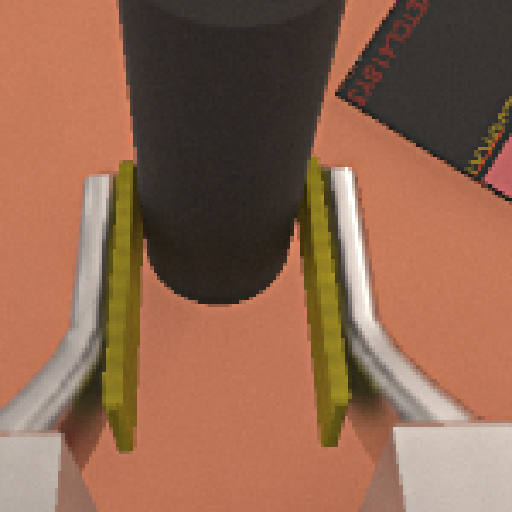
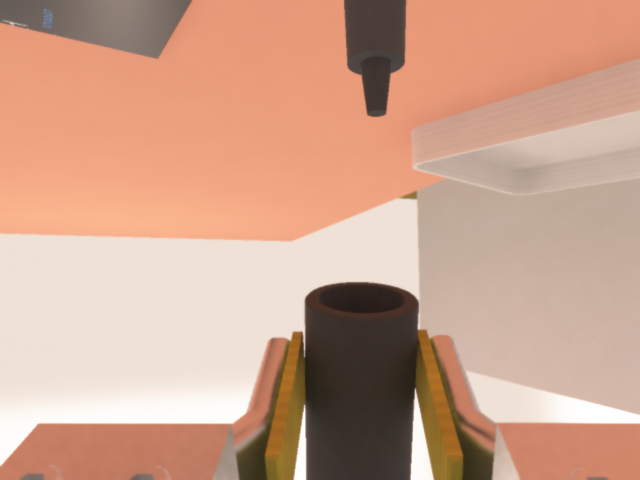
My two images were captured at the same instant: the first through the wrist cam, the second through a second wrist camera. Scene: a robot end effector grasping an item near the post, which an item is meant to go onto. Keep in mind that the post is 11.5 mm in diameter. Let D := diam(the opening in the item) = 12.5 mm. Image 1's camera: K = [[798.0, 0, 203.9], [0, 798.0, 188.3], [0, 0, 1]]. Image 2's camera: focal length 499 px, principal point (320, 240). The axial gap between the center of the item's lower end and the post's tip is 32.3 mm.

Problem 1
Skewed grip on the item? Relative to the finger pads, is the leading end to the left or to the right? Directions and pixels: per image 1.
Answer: Left
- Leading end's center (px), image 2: (361, 297)
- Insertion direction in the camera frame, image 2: [0.00, -0.99, 0.10]
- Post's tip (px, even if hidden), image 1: (192, 185)
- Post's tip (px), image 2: (376, 113)

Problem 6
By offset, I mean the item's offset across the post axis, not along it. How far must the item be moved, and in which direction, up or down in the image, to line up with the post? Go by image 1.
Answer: 14 mm up

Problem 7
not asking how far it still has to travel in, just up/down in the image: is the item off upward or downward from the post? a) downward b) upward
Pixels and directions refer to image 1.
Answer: a
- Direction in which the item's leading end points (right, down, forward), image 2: [0.00, -0.98, -0.21]
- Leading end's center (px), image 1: (217, 239)
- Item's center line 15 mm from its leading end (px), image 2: (359, 393)

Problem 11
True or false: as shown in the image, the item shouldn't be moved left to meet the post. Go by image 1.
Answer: False

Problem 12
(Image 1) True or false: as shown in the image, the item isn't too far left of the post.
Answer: True

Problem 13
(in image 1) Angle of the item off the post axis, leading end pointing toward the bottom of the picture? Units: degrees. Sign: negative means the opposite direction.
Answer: 18.1

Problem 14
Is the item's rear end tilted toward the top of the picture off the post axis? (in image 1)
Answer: Yes
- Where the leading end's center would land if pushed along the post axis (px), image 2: (358, 81)
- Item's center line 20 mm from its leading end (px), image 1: (222, 138)
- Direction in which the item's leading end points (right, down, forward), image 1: [-0.01, 0.52, 0.86]
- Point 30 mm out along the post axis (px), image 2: (379, 283)
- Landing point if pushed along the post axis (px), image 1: (215, 274)
